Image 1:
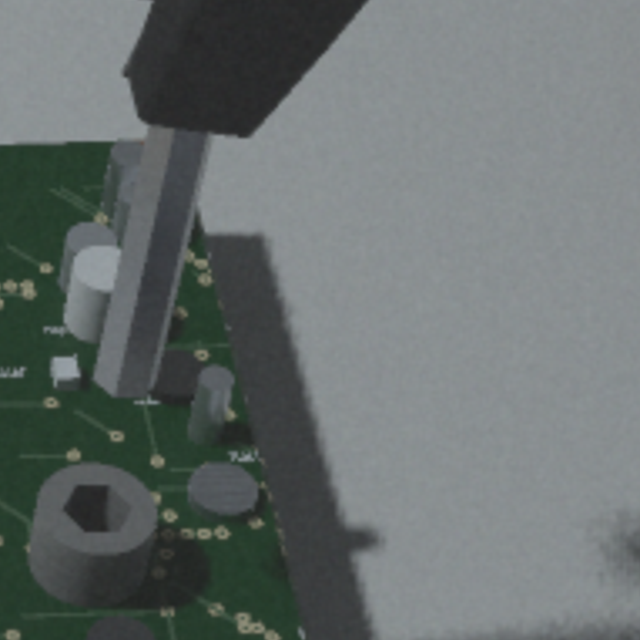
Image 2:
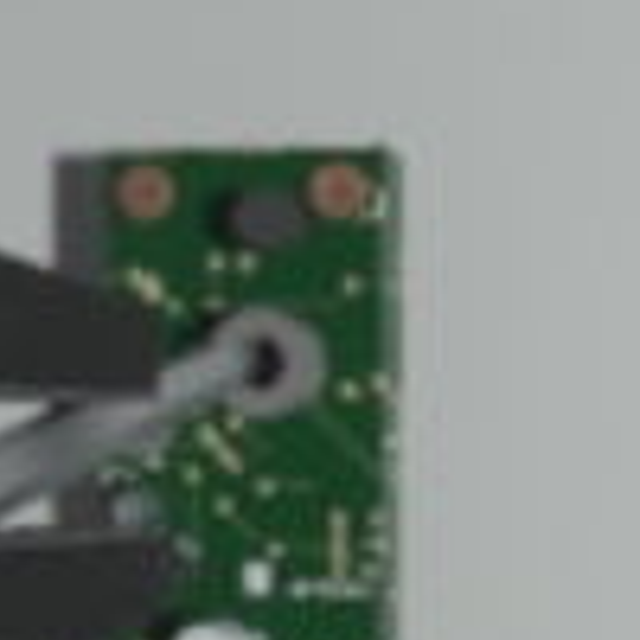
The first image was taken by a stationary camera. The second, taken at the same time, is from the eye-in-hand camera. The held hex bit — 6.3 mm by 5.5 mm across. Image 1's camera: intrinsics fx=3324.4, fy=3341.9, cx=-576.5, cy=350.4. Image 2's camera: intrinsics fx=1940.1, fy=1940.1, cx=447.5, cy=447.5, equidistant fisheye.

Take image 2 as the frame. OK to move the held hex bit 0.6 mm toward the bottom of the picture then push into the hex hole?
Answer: Not yet. That move goes the wrong way. Swing the held hex bit's tail end 4° right and 9° toward the top of the picture, pivoting on its tip. Shift the held hex bit 0.6 mm toward the top of the picture. Then push it straight in.
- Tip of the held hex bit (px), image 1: (123, 382)
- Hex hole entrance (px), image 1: (97, 508)
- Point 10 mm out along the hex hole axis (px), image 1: (110, 444)
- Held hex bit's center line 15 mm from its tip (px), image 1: (151, 260)
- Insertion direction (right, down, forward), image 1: [0.02, 0.67, 0.74]
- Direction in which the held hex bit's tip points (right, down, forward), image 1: [-0.04, 0.78, 0.62]
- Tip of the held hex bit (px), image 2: (217, 367)
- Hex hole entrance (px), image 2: (258, 362)
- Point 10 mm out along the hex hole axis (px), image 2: (238, 361)
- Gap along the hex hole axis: 18.4 mm
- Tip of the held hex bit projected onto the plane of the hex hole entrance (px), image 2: (255, 368)
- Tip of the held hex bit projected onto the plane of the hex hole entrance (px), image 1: (99, 503)
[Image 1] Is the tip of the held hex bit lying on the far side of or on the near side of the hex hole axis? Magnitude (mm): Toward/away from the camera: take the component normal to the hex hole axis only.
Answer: 0.7 mm to the far side
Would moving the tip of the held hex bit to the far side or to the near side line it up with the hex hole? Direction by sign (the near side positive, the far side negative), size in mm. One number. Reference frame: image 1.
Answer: 0.7
